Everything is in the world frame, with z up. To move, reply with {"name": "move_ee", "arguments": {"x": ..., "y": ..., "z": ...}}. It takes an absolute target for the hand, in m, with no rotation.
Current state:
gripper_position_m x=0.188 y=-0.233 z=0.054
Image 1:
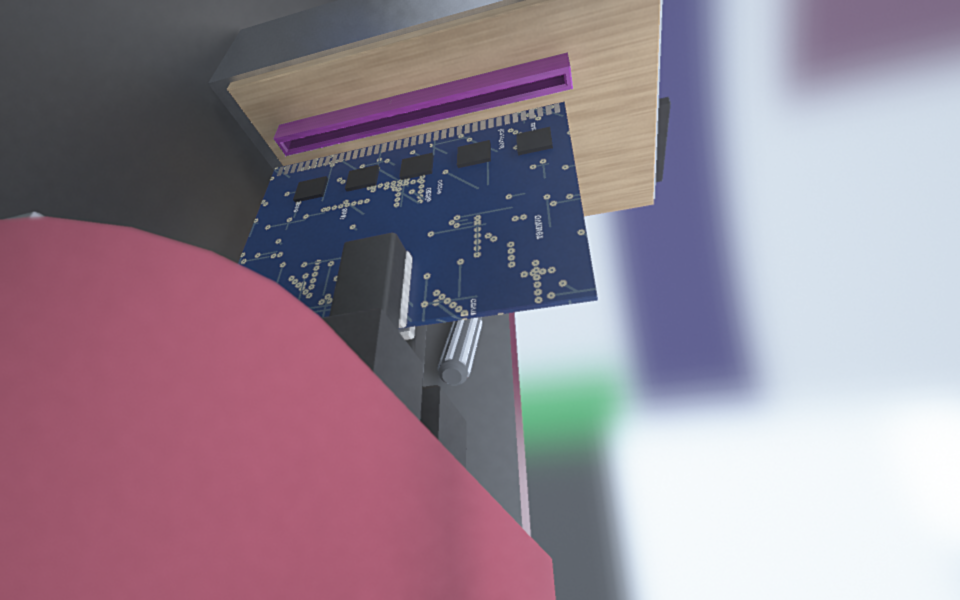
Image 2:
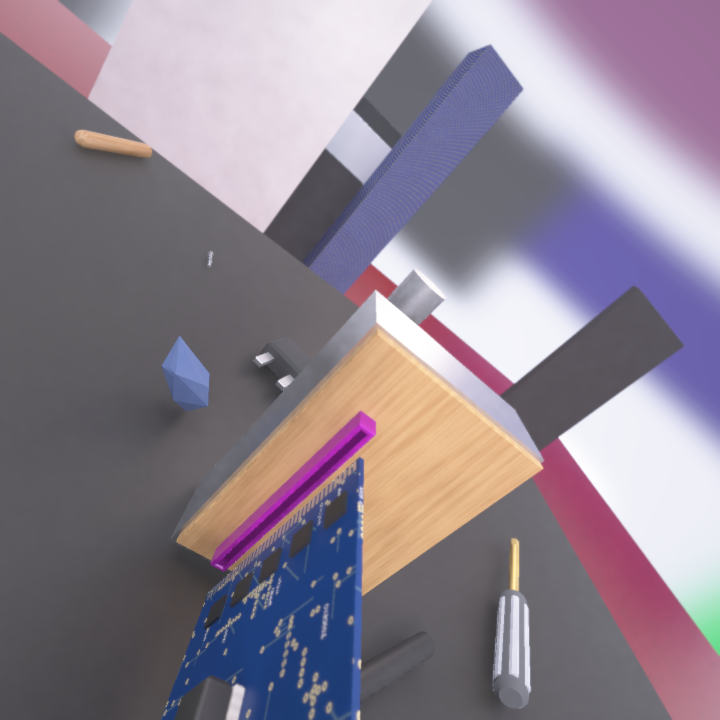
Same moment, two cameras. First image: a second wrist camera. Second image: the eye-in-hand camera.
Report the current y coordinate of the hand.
-0.233 m
